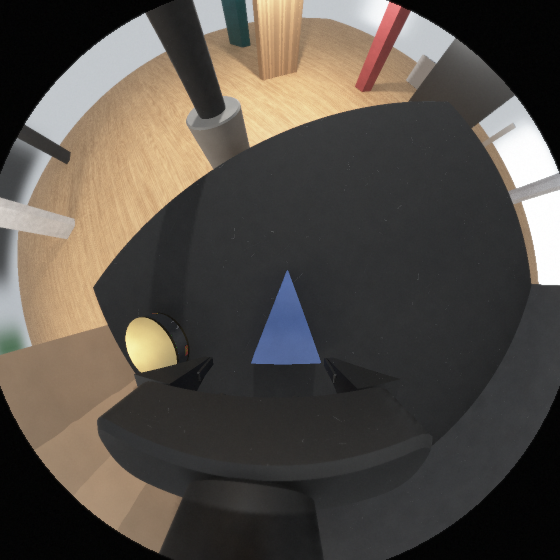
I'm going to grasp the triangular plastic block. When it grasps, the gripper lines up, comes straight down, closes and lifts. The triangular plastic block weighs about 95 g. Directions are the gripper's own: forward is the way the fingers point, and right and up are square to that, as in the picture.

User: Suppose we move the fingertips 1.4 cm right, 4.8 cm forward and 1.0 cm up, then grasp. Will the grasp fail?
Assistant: No

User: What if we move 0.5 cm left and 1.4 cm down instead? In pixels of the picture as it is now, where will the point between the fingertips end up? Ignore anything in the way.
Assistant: (262, 377)

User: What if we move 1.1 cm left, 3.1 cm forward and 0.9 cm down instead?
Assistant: (259, 358)
